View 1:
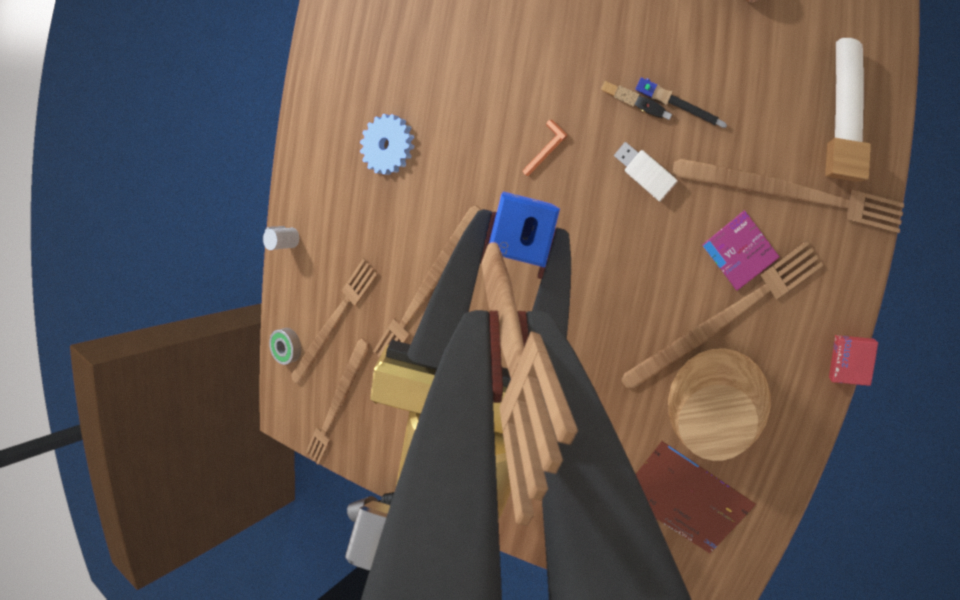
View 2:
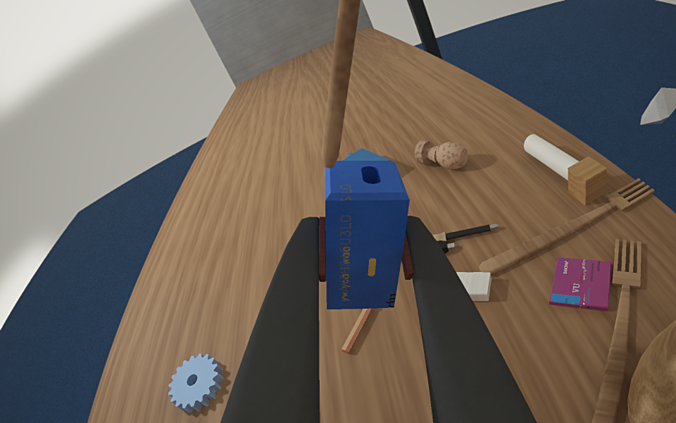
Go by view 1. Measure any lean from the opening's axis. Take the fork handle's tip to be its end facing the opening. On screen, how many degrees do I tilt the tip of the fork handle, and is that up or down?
4°, down

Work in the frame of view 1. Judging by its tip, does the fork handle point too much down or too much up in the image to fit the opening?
up

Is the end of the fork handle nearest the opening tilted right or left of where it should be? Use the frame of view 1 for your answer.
left

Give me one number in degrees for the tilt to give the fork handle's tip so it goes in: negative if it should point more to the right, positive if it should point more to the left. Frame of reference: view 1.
-5°

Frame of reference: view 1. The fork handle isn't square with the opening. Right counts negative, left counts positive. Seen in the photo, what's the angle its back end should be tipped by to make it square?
5°

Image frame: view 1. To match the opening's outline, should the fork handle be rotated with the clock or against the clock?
against

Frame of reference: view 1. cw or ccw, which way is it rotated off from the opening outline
cw

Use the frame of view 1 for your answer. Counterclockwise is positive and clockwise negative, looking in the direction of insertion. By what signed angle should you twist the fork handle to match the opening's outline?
+6°

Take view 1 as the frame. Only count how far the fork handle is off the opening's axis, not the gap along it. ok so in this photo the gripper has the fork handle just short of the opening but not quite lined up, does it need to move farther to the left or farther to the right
farther to the right

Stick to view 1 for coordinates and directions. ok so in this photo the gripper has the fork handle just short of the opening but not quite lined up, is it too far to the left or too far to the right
too far to the left

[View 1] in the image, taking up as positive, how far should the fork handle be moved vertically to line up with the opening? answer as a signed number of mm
+8.7 mm

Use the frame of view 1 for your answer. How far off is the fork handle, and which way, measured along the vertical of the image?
8.7 mm toward the bottom

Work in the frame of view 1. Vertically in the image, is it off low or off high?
Low

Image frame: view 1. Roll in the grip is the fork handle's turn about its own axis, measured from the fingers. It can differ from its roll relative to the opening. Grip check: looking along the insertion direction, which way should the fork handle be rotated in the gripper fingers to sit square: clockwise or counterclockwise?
Counterclockwise

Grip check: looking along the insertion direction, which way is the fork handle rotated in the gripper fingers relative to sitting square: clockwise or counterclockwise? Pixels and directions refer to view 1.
Clockwise

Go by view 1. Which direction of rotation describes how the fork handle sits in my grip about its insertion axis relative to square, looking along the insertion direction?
Clockwise
